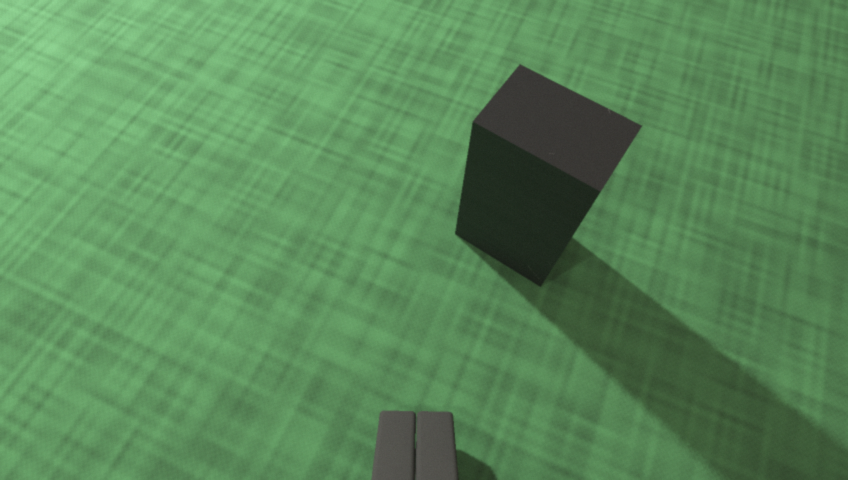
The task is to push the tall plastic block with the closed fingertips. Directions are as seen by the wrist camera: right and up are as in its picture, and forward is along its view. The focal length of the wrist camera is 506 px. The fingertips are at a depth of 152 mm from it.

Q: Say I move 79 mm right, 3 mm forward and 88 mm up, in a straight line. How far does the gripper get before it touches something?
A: About 63 mm

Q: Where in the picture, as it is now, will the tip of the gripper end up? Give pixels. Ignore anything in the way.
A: [672, 134]

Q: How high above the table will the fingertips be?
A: 42 mm

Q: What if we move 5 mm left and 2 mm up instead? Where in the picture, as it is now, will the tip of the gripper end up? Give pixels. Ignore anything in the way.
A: [399, 418]

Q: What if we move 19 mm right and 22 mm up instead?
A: [479, 352]

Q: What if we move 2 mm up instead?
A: [416, 416]
